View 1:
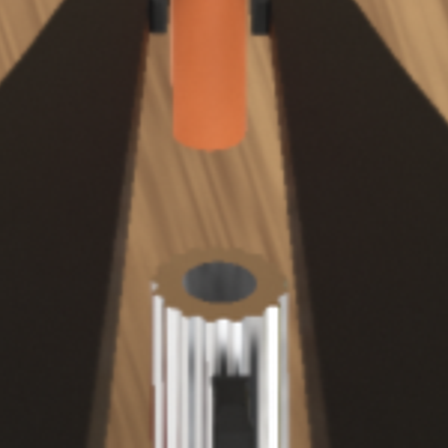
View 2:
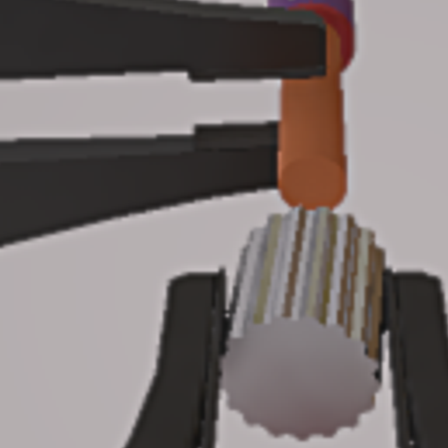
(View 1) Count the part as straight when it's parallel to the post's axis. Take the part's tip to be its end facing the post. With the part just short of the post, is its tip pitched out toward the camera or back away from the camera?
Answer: Back away from the camera
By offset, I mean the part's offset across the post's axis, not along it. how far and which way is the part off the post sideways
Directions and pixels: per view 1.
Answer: 1 mm right
